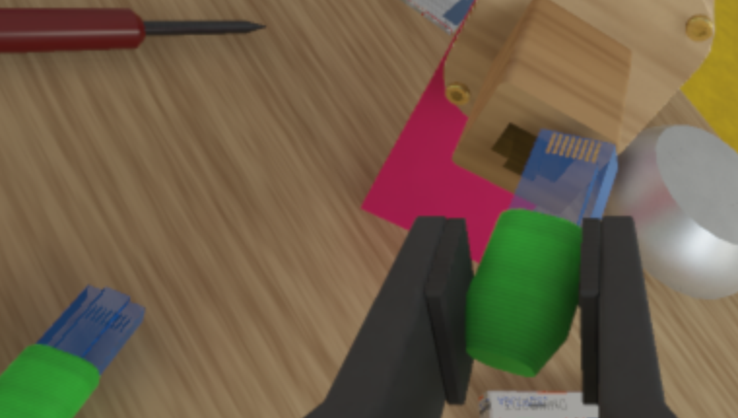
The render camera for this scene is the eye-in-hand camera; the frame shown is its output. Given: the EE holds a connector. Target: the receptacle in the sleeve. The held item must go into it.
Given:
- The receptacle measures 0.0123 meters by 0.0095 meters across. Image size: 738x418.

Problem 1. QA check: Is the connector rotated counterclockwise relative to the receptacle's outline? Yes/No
Yes

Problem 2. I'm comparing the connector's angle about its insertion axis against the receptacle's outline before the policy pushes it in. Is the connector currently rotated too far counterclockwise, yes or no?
Yes.

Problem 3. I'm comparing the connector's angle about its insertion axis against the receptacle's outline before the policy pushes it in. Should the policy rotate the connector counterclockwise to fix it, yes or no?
No.

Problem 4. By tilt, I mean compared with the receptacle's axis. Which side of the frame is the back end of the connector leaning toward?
Left

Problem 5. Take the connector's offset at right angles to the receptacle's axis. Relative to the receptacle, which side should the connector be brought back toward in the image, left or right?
Left

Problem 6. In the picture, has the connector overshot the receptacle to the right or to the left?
It has overshot to the right.

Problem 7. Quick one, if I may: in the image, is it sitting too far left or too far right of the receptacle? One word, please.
right

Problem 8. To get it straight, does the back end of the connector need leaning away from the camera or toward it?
Toward the camera

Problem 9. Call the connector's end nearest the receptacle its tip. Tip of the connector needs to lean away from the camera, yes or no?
Yes

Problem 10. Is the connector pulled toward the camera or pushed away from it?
pulled

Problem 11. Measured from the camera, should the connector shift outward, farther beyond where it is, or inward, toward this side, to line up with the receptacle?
Outward
